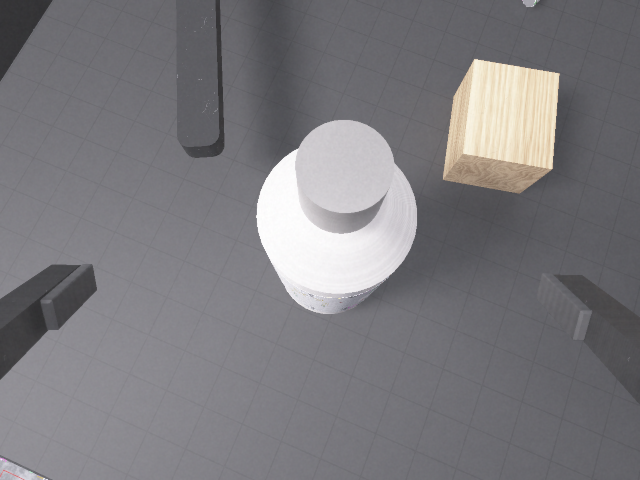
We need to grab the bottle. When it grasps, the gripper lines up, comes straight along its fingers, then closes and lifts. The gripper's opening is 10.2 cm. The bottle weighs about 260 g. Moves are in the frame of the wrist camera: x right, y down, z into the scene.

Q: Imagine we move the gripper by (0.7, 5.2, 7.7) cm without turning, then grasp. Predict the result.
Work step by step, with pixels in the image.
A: Open fingertips: (207, 390) and (461, 395)
Their height above the table: 8.5 cm
Way in: clear.
Between the pads: nothing. They close 4.5 cm to the side of it.
Answer: The fingers miss it, and close on air.
